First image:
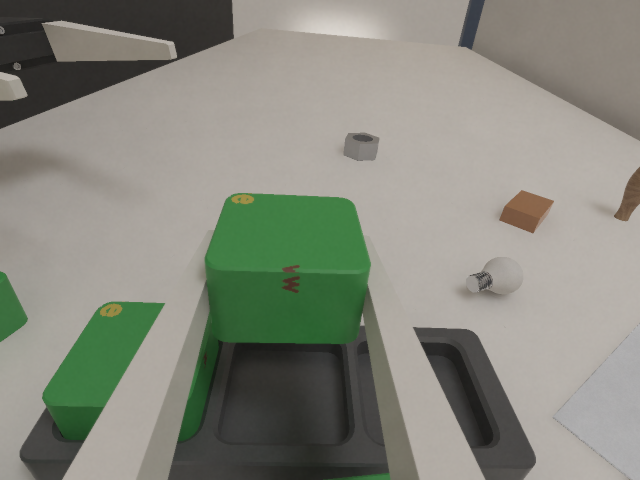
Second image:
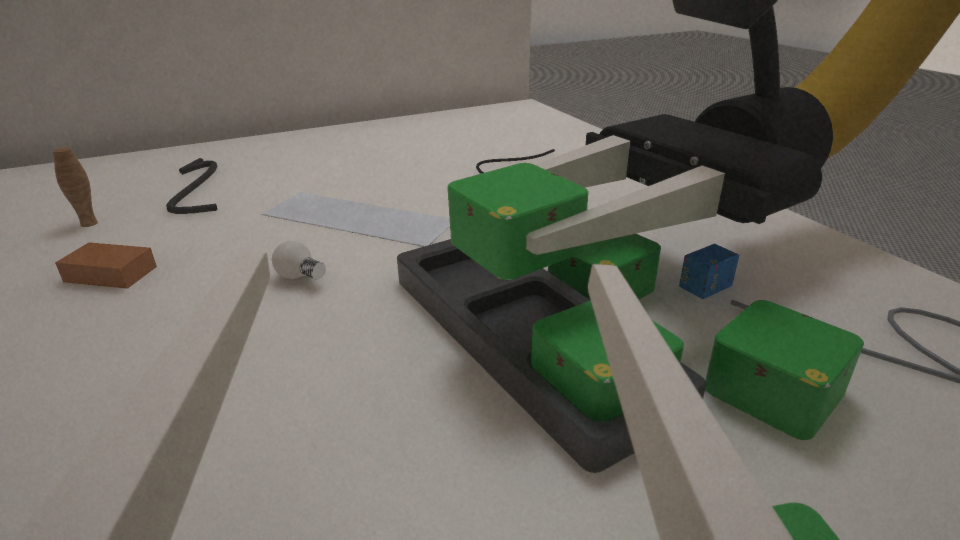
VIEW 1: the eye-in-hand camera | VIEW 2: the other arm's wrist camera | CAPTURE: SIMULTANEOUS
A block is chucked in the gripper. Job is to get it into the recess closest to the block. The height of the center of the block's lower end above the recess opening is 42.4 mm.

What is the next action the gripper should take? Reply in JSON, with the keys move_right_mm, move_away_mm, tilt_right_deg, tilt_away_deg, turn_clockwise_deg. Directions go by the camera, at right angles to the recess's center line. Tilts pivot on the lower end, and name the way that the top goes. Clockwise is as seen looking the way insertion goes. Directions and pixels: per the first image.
{"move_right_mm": 1.0, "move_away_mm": -9.7, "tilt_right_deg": 0, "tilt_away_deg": -1, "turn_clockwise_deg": 1}
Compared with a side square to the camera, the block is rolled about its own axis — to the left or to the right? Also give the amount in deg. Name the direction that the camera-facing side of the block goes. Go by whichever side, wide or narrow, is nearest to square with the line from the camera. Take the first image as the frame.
0 deg
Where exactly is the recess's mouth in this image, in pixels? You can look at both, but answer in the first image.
[286, 380]
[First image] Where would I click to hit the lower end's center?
[287, 294]
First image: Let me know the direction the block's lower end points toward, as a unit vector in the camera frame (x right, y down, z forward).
[-0.07, 0.84, 0.53]
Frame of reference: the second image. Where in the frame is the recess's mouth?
[528, 309]
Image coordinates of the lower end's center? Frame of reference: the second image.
[516, 246]
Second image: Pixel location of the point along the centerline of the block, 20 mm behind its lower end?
[516, 210]
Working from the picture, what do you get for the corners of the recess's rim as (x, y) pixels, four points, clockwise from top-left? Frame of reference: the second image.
[462, 301], [538, 275], [597, 317], [516, 349]
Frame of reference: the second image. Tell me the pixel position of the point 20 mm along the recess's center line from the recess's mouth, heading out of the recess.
[529, 277]
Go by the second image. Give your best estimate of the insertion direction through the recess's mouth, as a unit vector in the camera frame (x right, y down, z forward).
[0.01, 0.87, 0.50]
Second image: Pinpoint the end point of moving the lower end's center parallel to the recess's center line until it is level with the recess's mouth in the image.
[515, 315]
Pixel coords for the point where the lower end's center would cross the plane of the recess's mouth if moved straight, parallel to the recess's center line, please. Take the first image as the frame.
[285, 362]
